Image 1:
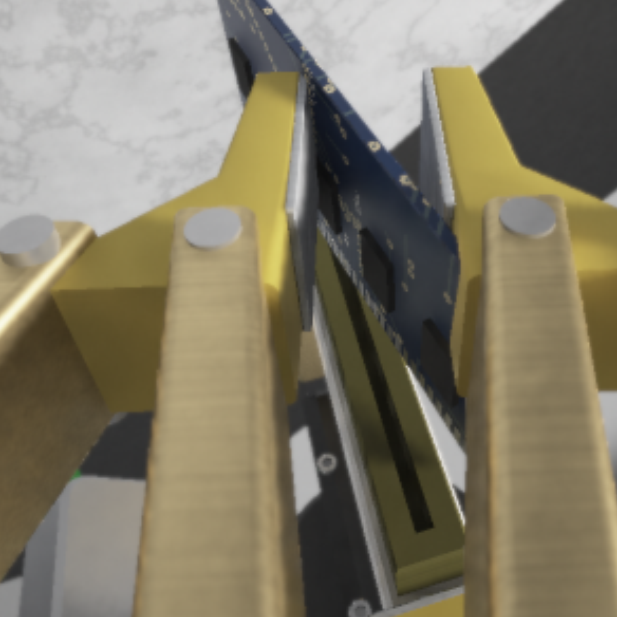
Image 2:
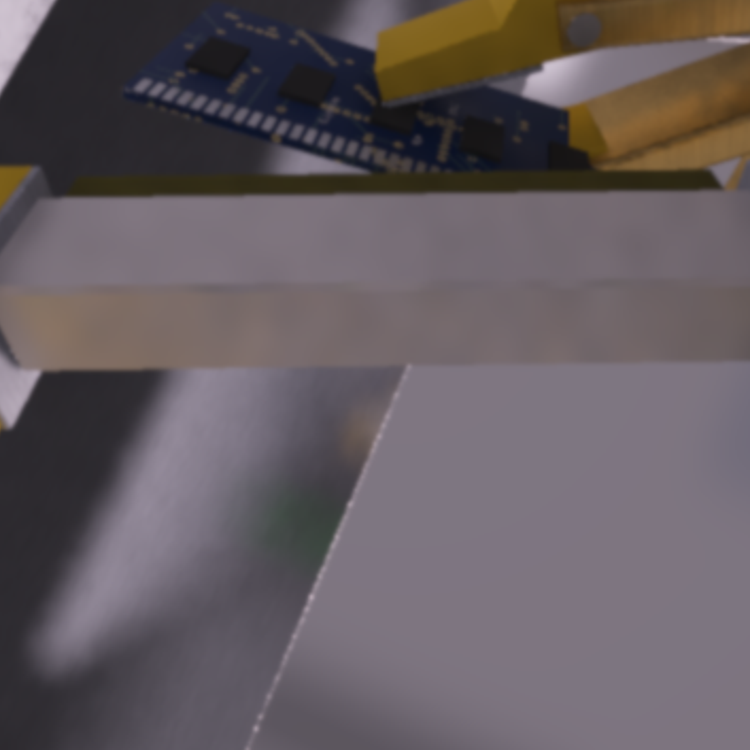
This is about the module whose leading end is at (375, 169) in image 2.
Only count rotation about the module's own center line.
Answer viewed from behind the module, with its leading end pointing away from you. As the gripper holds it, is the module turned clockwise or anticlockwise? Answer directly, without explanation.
Anticlockwise
